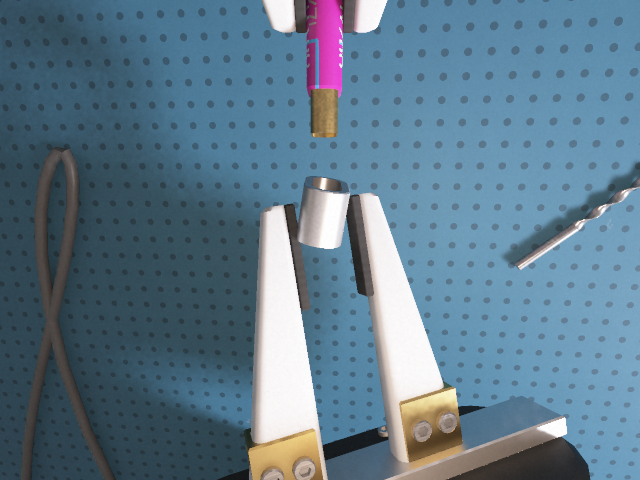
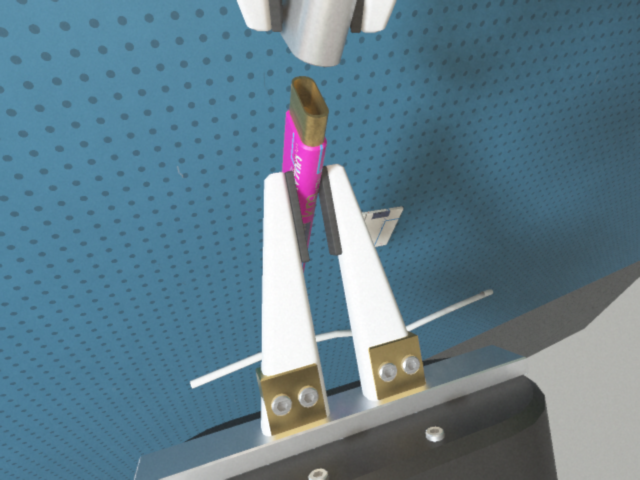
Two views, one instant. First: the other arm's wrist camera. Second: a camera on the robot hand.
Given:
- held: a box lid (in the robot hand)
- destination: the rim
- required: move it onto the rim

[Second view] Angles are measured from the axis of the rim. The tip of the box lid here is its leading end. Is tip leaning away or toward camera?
toward
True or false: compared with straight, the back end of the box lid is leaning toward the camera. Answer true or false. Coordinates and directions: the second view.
false
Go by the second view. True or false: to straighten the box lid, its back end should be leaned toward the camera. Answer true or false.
true
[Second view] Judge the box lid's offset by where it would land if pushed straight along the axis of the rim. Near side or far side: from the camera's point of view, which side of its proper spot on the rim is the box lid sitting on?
Far side
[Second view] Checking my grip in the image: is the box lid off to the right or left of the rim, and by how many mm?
Left, 1.8 mm
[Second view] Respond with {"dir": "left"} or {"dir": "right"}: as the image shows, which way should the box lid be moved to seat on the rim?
{"dir": "right"}
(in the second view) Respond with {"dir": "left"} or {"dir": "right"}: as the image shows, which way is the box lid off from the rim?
{"dir": "left"}
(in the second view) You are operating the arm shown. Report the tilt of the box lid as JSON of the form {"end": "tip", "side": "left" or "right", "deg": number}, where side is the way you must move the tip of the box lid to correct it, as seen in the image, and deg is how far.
{"end": "tip", "side": "right", "deg": 6}
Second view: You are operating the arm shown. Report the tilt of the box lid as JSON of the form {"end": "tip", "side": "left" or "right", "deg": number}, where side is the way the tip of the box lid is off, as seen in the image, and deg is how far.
{"end": "tip", "side": "left", "deg": 6}
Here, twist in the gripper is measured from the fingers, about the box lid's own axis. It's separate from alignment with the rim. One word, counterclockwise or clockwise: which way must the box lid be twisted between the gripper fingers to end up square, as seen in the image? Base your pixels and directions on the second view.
clockwise
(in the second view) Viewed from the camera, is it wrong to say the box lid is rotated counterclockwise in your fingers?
No
